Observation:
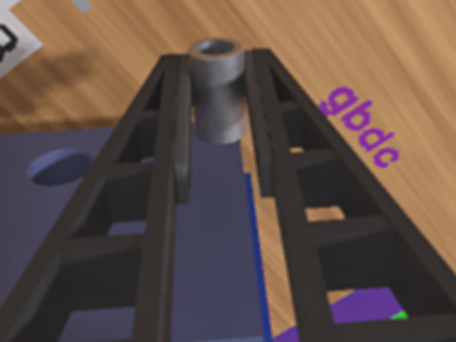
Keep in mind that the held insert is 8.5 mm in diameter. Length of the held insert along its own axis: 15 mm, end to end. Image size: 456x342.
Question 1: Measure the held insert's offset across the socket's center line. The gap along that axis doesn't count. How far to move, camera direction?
8 mm away from the camera.

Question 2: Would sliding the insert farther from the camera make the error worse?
No

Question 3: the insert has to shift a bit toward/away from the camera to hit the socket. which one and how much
away, 8 mm

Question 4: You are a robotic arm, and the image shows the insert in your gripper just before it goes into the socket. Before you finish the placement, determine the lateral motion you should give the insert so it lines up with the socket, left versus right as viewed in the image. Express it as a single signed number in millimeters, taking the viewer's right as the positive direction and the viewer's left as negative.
-27 mm

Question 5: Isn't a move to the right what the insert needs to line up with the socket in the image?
No
